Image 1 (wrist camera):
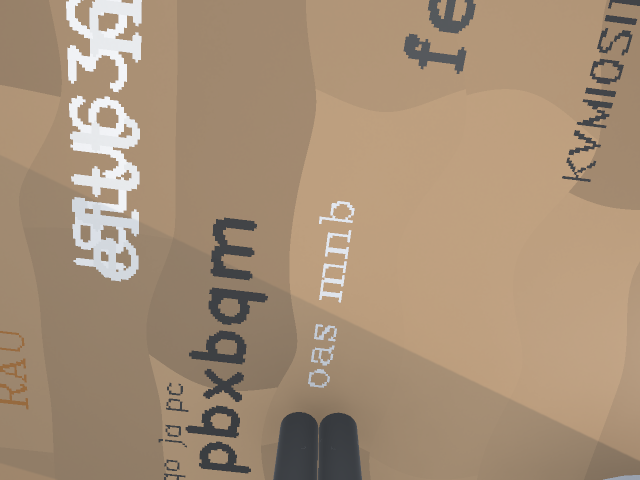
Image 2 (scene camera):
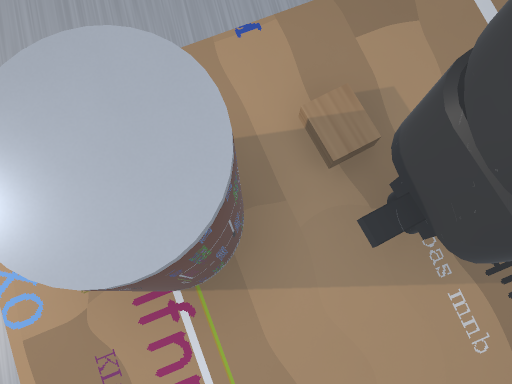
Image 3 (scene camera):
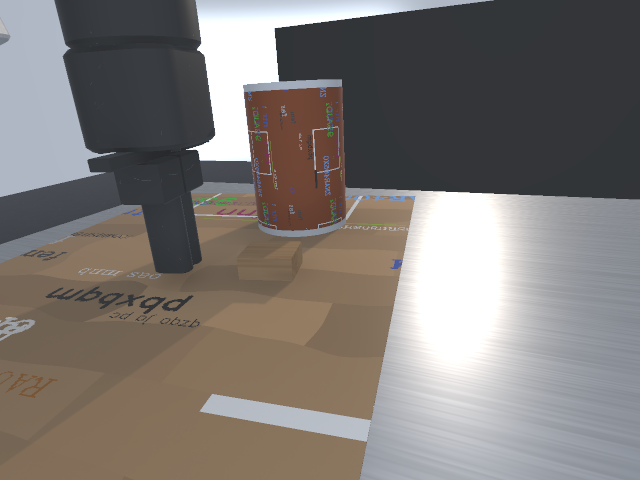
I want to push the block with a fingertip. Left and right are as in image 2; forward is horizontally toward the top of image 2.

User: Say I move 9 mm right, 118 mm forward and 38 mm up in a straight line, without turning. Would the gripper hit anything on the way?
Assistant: No
